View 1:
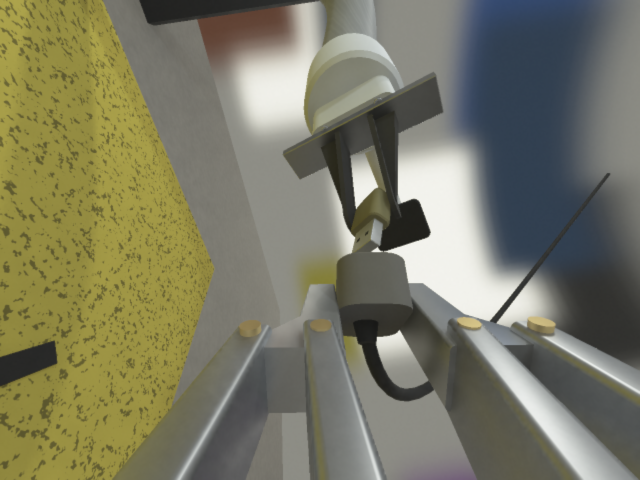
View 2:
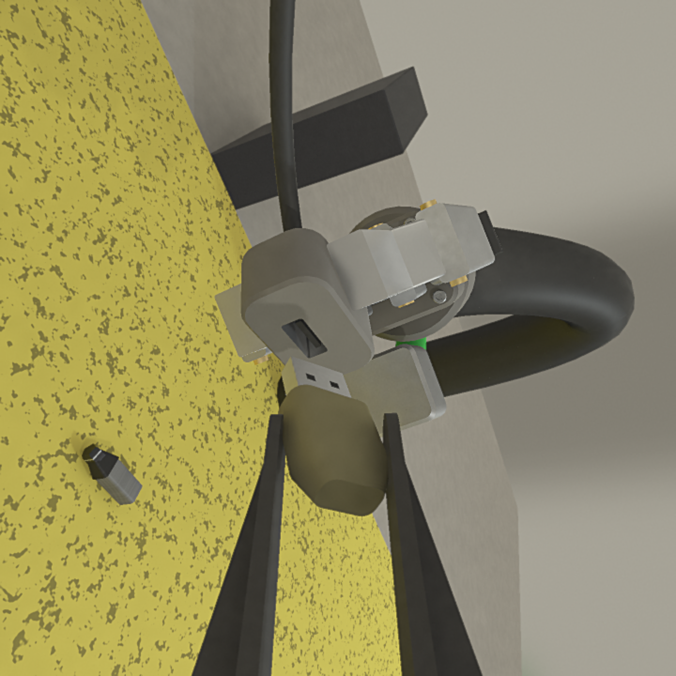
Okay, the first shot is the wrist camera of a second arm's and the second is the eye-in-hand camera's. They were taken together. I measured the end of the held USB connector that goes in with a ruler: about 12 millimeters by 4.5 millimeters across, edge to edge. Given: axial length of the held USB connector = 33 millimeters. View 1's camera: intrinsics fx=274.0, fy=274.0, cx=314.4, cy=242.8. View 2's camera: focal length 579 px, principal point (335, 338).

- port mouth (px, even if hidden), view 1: (362, 276)
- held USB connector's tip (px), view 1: (365, 250)
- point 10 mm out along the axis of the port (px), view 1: (360, 251)
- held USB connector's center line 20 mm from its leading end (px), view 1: (371, 216)
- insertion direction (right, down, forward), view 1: [-0.03, 0.84, -0.54]
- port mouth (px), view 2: (305, 339)
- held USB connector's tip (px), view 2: (312, 372)
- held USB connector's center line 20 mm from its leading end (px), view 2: (332, 440)
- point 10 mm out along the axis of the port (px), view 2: (308, 375)
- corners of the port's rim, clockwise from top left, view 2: (280, 326), (301, 317), (328, 350), (308, 358)
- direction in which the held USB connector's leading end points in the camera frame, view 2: [-0.21, -0.53, 0.82]
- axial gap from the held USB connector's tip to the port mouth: 12.0 mm
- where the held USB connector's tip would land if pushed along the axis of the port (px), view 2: (308, 328)
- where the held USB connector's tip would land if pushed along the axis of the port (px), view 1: (367, 279)
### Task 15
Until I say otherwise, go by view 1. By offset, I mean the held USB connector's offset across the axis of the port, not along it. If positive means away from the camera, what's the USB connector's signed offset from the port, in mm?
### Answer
+2.8 mm
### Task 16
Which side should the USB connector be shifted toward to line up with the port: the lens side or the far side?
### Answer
the lens side
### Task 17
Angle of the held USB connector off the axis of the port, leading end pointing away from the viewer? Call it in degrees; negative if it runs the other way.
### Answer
-13
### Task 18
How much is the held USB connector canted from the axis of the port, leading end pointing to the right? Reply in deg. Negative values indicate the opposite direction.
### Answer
-11
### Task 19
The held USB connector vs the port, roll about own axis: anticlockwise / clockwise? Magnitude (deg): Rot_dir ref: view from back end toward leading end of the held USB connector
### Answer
anticlockwise, 32°
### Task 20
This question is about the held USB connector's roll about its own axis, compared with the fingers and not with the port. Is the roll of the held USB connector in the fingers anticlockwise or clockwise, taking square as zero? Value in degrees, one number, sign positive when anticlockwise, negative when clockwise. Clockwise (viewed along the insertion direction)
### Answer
-30
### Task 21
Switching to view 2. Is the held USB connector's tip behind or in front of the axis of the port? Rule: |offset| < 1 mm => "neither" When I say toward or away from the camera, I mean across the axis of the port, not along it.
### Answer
in front
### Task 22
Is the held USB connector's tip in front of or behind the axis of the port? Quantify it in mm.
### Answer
in front, 3.2 mm
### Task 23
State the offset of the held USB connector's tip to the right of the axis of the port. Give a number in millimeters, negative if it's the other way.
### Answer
0.8
